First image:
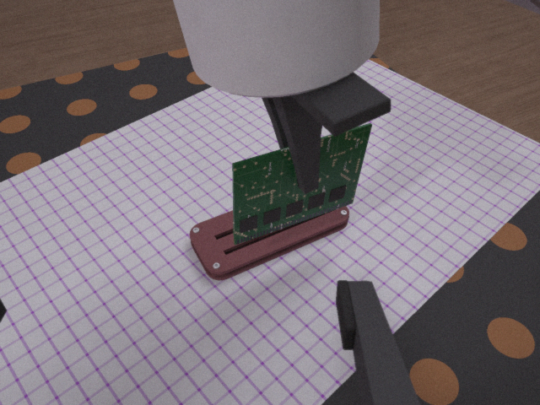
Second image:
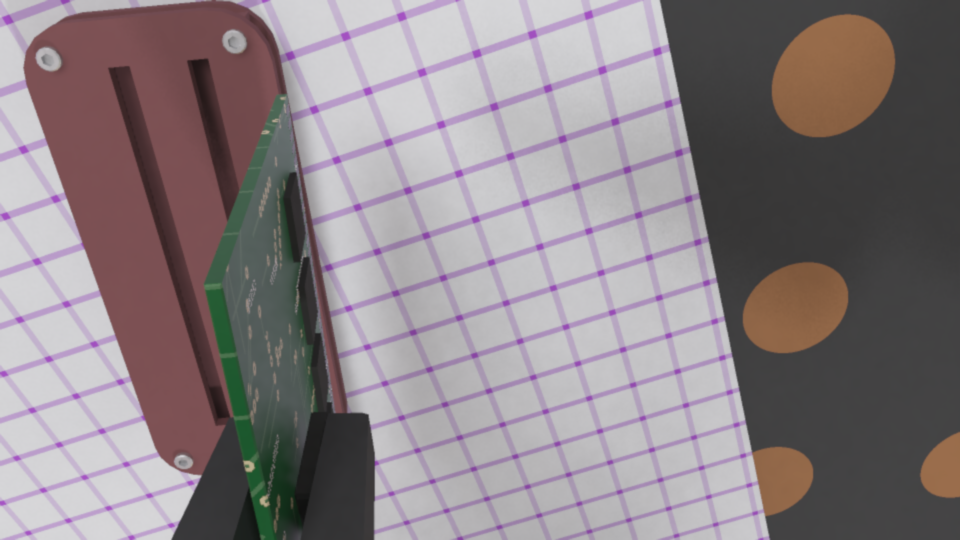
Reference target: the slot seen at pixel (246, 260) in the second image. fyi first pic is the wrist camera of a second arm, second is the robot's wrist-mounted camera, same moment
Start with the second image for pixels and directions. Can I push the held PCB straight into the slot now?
No. Twist the held PCB 2° anticlockwise, as seen from its rear end. Move the held PCB 14.4 mm to the left and 5.9 mm away from the viewer. Then slide it straight in.
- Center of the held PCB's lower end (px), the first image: [295, 222]
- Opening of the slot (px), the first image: [281, 229]
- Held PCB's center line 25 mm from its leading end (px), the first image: [299, 192]
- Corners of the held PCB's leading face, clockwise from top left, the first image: [236, 242], [348, 202], [350, 204], [237, 244]
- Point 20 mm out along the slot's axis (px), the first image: [282, 207]
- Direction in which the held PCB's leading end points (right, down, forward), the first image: [-0.04, 0.69, 0.73]
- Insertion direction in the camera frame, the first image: [-0.01, 0.70, 0.72]
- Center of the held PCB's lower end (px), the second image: [315, 312]
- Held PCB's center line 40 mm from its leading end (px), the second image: [295, 468]
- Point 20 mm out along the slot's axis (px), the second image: [227, 315]
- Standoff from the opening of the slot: 21.9 mm
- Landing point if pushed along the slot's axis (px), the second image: [326, 253]
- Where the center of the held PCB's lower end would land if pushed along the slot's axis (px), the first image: [294, 246]
